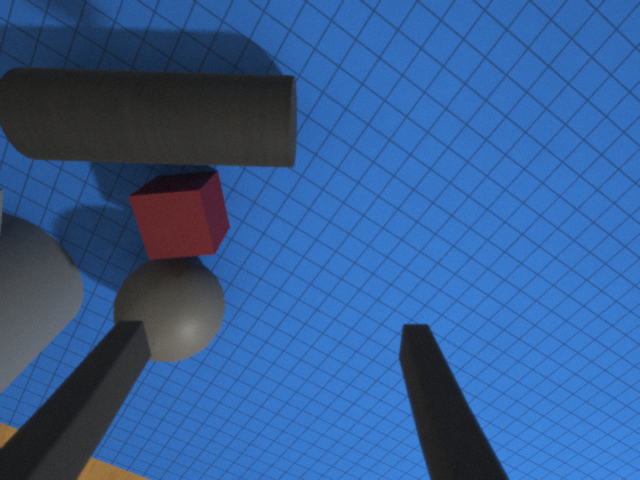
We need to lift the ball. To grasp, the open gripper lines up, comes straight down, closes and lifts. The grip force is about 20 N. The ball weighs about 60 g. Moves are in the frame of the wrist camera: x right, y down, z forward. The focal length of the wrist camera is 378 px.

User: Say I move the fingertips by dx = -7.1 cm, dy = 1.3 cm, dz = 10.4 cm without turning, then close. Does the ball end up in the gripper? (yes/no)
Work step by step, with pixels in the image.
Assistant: Open fingertips: (103, 313) and (227, 314)
Their height above the table: 3.5 cm
Way in: clear.
The fingers overlap it by 2.2 cm from their tips.
Width at the pads: 5.4 cm
Once gripped, the pads press on it about 10° from head-on.
Weight: about 60 g
Center of mass: (172, 307), 0.1 cm horizontally from the middle of where it's gripped
The pads can hold that.
Answer: yes

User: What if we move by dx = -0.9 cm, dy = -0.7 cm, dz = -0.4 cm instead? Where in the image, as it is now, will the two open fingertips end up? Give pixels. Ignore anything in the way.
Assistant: (106, 316) and (369, 319)

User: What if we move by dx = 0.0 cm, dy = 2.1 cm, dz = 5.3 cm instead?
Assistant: (207, 356) and (372, 358)

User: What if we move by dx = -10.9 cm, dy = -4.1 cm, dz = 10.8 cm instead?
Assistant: (37, 213) and (159, 214)

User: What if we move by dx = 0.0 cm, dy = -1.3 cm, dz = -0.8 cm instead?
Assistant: (131, 294) and (408, 297)

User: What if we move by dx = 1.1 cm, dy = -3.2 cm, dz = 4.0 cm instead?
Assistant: (226, 225) and (407, 227)

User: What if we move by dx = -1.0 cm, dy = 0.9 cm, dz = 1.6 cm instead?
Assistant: (137, 356) and (356, 359)

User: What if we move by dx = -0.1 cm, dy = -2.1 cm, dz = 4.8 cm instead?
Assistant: (200, 252) and (371, 254)

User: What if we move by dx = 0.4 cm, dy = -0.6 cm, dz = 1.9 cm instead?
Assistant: (186, 305) and (399, 308)
